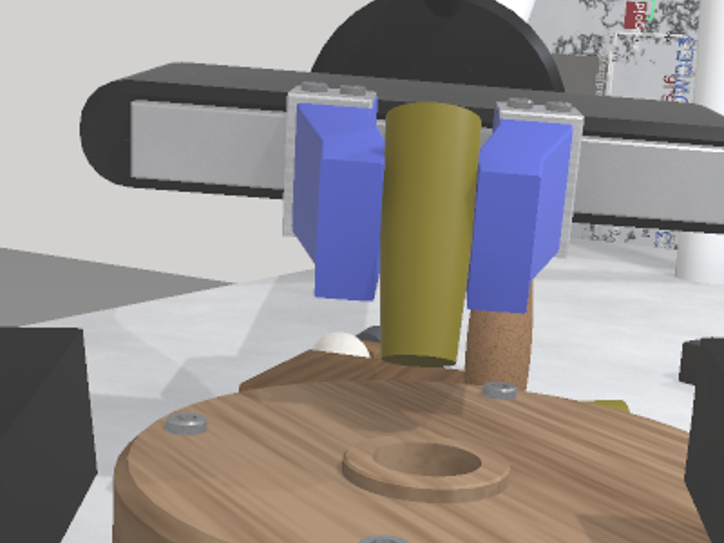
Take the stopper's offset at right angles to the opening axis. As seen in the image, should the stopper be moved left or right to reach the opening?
Right
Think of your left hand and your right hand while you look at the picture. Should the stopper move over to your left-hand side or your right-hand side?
It should move over to the right-hand side.
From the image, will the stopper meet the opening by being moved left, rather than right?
No
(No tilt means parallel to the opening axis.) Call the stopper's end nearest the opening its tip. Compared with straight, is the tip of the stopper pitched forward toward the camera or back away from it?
The tip is pitched forward toward the camera.
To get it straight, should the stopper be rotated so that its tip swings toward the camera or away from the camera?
Away from the camera
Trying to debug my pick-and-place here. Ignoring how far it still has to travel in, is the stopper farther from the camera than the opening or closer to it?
Farther
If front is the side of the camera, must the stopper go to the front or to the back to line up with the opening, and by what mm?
To the front, 19.0 mm.
